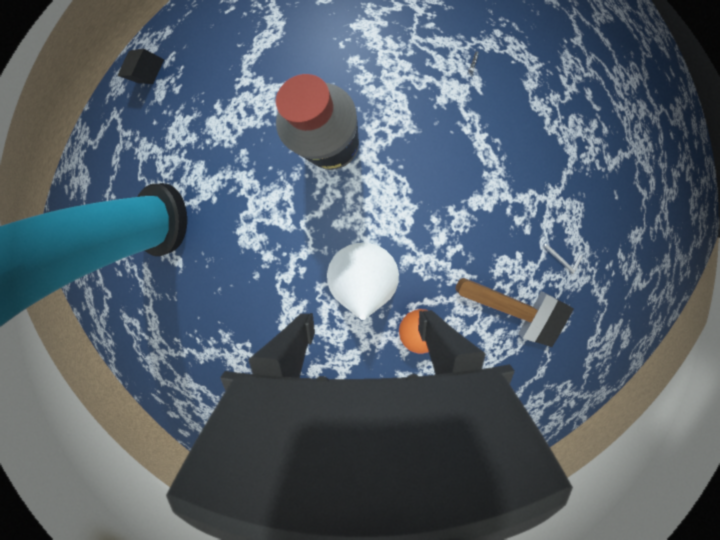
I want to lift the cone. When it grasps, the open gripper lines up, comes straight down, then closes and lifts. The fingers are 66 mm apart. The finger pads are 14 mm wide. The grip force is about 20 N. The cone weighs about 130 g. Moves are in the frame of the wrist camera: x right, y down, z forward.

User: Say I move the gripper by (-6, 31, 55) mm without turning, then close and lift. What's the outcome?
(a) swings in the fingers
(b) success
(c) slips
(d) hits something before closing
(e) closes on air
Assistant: e
